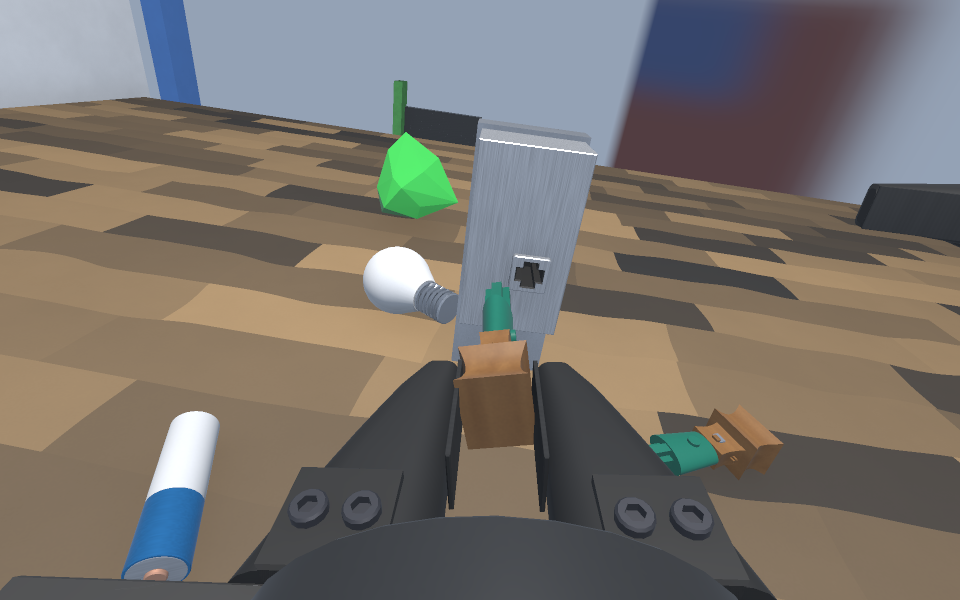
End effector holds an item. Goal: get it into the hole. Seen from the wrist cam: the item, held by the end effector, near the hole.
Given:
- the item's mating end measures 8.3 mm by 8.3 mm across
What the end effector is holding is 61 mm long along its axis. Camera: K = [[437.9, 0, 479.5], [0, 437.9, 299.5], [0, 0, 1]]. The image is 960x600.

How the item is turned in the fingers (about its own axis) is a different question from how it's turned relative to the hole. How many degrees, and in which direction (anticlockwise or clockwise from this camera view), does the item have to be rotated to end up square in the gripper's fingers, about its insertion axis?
8°, clockwise

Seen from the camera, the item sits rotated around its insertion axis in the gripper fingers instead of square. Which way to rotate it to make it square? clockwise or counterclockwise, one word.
clockwise

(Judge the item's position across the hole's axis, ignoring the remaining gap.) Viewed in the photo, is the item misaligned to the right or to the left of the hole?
Left

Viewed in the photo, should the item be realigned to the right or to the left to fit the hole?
Right

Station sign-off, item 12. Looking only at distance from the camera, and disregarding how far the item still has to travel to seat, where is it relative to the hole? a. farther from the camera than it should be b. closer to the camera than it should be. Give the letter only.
a

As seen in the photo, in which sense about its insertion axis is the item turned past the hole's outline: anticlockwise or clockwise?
anticlockwise

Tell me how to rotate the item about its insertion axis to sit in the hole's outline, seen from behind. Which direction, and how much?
Clockwise, 15 degrees

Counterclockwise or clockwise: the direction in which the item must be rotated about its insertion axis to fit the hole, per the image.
clockwise
